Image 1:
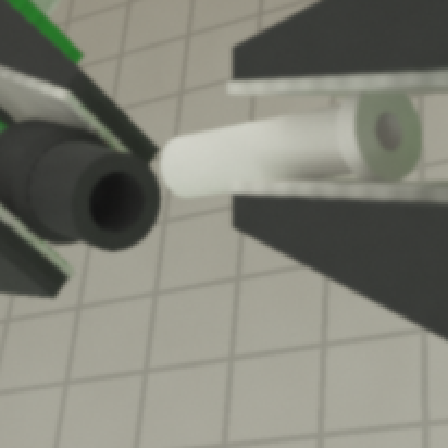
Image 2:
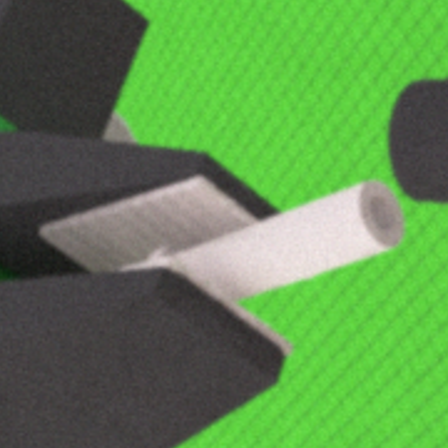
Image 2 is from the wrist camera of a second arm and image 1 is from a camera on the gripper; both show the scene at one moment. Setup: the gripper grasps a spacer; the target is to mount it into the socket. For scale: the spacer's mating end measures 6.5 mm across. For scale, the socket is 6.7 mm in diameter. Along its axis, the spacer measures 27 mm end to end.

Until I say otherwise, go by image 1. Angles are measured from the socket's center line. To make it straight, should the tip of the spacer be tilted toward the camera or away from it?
The tip should be tilted 7.4° away from the camera.
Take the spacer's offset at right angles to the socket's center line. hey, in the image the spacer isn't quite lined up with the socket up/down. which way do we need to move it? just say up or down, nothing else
down
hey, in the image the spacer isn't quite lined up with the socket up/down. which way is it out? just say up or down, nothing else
up
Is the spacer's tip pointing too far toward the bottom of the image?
Yes
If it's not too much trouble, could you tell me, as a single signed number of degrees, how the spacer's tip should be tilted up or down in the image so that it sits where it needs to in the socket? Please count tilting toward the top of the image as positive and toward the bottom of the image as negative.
+15.9°
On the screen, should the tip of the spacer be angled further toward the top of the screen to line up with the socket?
Yes
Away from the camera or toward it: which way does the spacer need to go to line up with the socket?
toward
